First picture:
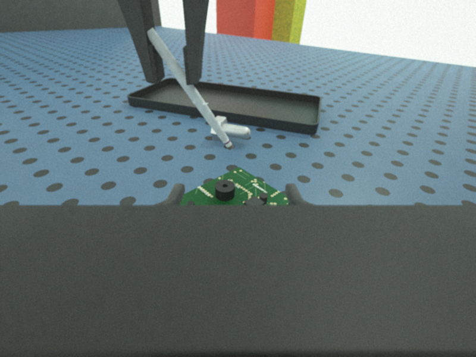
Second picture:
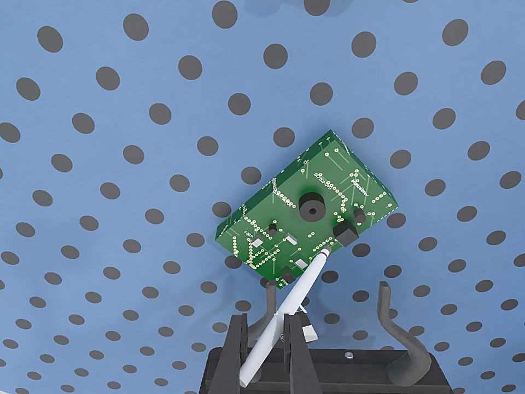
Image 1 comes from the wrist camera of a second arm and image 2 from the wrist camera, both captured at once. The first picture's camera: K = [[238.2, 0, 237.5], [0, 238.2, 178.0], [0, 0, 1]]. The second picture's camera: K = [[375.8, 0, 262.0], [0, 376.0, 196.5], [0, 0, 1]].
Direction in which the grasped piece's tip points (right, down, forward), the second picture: [0.52, -0.53, 0.67]
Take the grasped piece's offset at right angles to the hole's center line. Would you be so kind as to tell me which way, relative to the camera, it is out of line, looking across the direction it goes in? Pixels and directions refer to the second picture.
Away from the camera
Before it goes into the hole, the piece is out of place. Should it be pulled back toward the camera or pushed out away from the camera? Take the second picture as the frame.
Pulled back
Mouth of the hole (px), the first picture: (224, 185)
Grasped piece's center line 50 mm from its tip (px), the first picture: (176, 70)
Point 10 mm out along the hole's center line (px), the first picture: (224, 173)
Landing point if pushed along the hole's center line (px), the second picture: (319, 212)
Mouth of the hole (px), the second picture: (312, 211)
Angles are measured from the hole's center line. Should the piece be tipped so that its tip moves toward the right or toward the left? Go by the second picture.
Its tip should move toward the left.
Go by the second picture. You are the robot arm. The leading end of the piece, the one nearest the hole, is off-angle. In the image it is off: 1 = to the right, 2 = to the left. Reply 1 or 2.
1
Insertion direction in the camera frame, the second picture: [0.01, -0.52, 0.85]
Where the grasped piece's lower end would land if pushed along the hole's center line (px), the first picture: (230, 186)
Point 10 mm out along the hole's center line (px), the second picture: (314, 223)
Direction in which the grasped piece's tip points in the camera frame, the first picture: [0.49, 0.65, 0.58]
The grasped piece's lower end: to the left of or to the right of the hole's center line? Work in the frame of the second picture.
Right
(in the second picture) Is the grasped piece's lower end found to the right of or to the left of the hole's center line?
Right
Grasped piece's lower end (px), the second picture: (327, 248)
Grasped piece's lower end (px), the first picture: (231, 148)
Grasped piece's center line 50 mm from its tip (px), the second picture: (269, 337)
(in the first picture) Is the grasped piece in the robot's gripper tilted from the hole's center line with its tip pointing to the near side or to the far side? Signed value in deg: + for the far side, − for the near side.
5
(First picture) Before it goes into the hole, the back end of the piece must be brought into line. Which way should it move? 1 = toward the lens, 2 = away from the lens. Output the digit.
2
